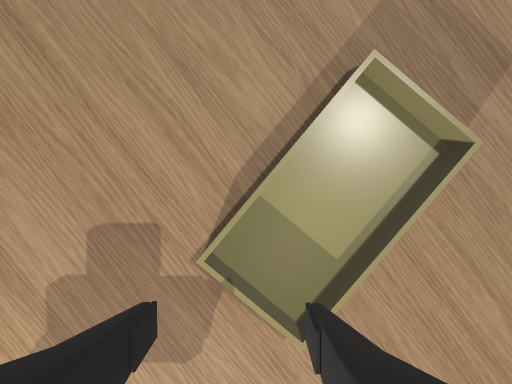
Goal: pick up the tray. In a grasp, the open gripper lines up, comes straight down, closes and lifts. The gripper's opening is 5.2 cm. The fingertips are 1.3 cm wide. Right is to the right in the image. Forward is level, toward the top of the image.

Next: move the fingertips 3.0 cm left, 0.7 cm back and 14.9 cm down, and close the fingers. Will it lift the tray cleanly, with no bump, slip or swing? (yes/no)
yes

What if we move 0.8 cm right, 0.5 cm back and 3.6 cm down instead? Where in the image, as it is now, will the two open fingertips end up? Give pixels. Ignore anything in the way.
(196, 299) and (313, 300)

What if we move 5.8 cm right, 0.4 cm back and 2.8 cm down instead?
(312, 305) and (435, 306)

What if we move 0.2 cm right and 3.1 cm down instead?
(182, 291) and (301, 292)

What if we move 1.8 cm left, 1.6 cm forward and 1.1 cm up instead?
(93, 282) and (254, 283)

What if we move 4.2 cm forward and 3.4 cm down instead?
(176, 195) and (295, 195)

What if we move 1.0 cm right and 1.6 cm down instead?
(194, 303) and (326, 304)
